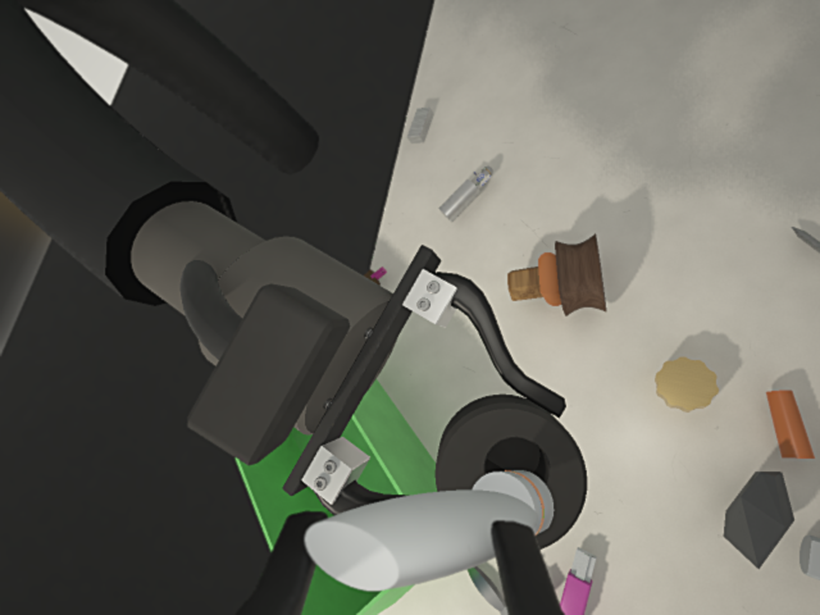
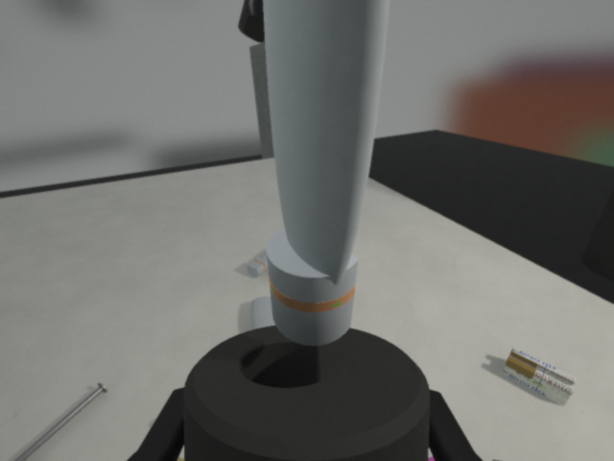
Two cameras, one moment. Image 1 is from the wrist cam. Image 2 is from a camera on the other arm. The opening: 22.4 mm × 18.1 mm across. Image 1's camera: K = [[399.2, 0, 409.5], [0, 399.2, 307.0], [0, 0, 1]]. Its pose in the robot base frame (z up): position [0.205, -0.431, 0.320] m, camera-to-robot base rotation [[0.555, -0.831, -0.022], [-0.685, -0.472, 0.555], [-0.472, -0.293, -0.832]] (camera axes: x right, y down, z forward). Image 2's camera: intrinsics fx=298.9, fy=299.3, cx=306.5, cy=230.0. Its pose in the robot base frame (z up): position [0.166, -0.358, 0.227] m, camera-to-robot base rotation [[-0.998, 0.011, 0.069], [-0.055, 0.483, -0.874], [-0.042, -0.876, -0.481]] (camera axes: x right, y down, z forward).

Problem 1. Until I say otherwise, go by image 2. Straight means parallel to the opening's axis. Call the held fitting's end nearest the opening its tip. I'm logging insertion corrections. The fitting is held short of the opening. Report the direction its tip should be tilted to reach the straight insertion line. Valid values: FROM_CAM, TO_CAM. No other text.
TO_CAM
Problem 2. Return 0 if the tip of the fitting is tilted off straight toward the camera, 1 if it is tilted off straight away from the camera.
1
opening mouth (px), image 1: (516, 469)
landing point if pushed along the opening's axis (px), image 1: (519, 490)
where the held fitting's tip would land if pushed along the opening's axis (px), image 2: (312, 352)
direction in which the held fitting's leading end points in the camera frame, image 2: [0.00, 0.84, 0.55]
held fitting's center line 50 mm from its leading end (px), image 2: (315, 94)
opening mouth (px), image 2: (288, 359)
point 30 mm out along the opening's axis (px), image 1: (531, 508)
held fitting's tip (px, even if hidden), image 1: (523, 502)
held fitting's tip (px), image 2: (312, 312)
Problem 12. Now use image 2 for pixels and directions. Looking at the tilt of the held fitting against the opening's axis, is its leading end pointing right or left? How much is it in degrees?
right, 1.1°
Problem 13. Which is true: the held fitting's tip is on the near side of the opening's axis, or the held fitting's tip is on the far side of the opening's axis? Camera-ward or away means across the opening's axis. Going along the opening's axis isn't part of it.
far side
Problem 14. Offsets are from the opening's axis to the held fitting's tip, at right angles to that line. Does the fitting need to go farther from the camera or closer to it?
Closer to the camera, by 4.0 mm.
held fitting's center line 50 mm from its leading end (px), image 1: (454, 522)
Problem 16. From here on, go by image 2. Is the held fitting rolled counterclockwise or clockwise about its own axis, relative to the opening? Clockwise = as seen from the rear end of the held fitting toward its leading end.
counterclockwise
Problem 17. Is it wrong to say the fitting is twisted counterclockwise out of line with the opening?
No
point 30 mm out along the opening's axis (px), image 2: (289, 233)
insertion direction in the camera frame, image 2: [-0.01, 1.00, 0.04]
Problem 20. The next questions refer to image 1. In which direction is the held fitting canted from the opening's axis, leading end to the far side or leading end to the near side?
far side
